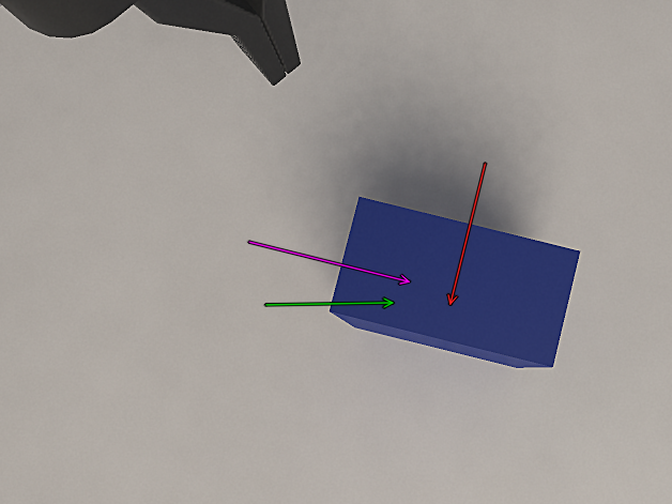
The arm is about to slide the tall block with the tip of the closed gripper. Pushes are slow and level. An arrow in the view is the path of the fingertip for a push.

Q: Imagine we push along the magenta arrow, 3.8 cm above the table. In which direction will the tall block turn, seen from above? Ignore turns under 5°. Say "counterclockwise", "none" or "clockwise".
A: none
